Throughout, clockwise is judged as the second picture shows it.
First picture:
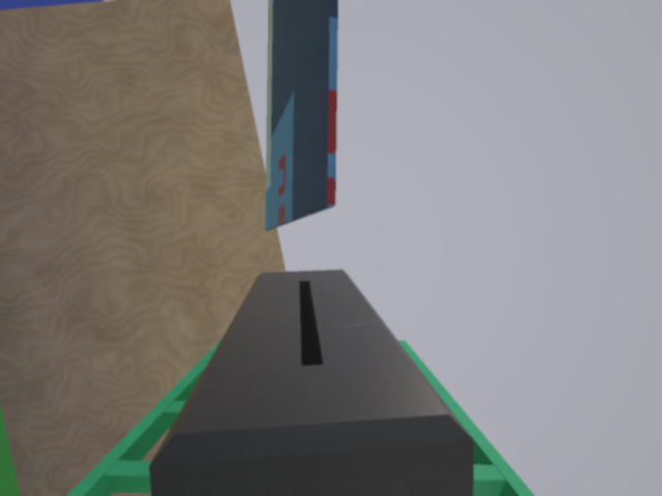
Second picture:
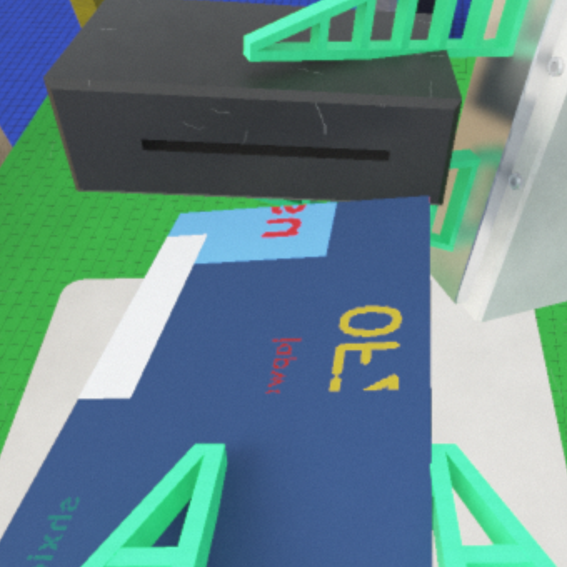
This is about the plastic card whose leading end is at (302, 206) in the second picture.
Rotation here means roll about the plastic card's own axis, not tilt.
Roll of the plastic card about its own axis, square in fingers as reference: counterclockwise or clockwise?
Counterclockwise
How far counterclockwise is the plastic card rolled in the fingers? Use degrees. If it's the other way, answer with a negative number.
8
